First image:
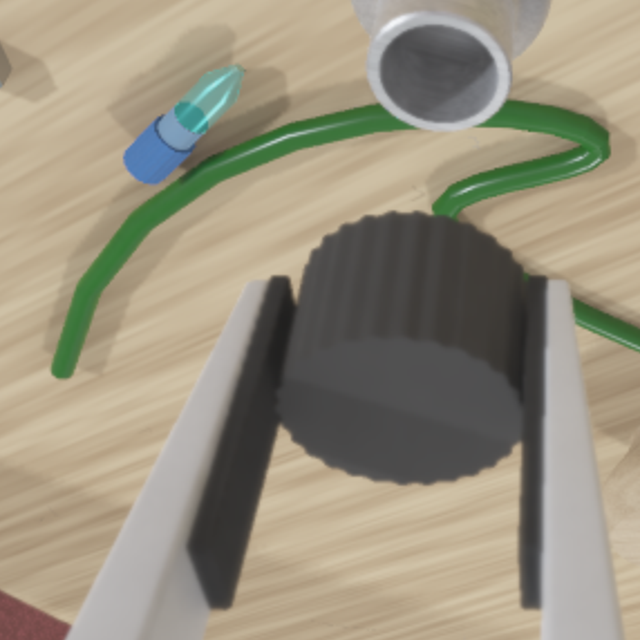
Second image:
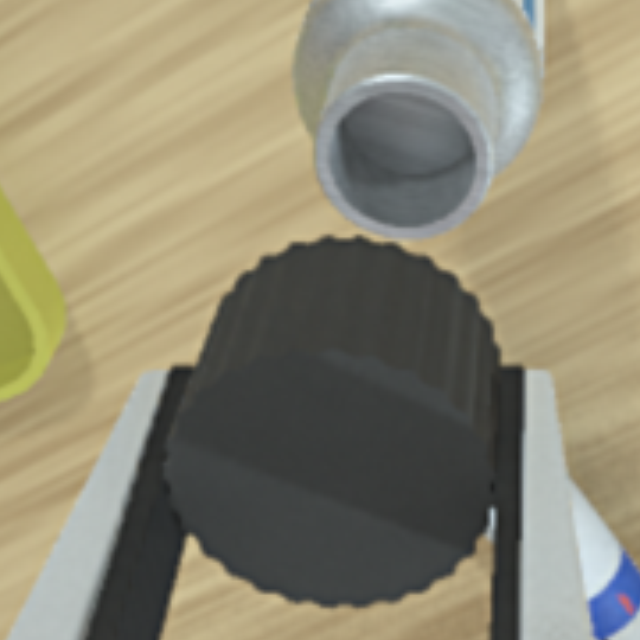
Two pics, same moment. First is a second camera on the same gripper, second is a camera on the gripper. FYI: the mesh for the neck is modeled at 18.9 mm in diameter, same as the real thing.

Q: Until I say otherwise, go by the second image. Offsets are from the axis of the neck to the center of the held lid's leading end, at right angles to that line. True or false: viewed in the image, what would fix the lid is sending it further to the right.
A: True
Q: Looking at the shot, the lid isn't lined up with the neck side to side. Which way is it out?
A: Left
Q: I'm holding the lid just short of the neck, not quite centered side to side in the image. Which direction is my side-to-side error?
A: Leftward.
